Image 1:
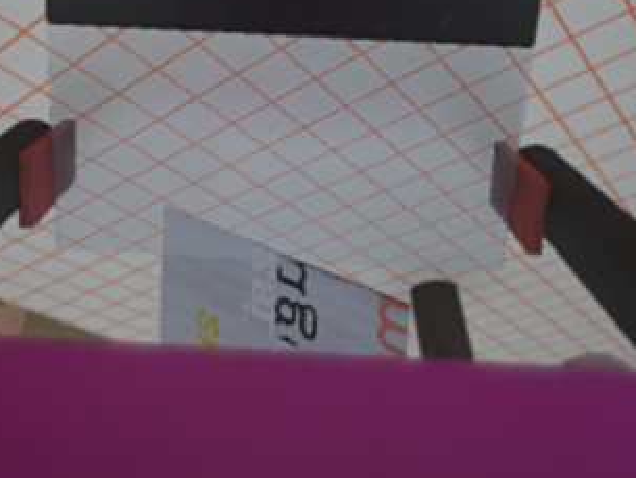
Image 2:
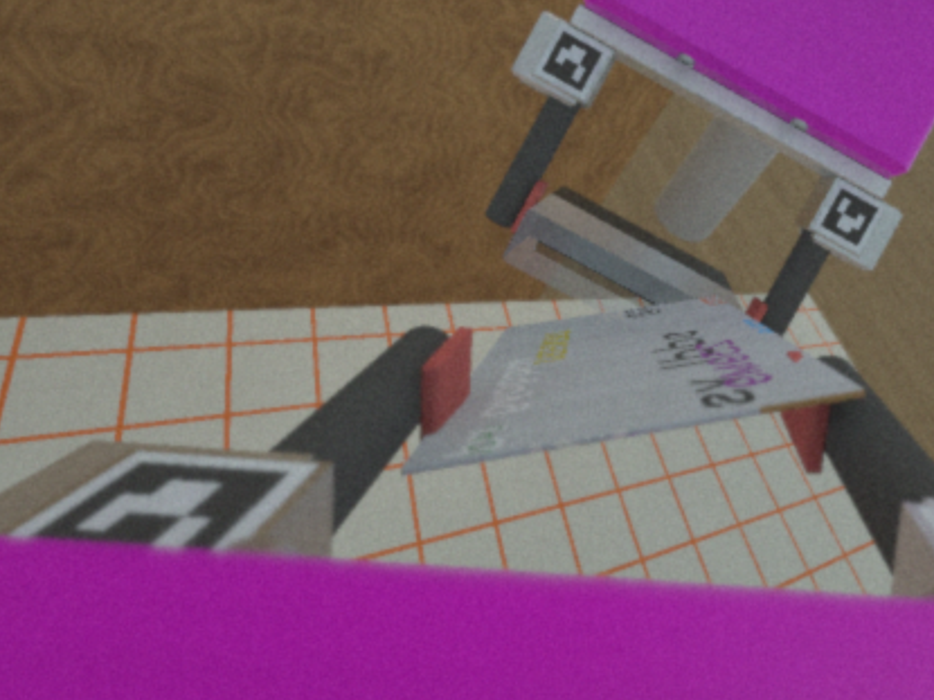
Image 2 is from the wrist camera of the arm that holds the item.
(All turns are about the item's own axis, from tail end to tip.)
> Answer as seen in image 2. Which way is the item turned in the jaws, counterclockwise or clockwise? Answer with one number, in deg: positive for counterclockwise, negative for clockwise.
12.0
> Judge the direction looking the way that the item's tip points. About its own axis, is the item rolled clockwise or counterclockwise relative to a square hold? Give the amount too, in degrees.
counterclockwise, 12.0 degrees
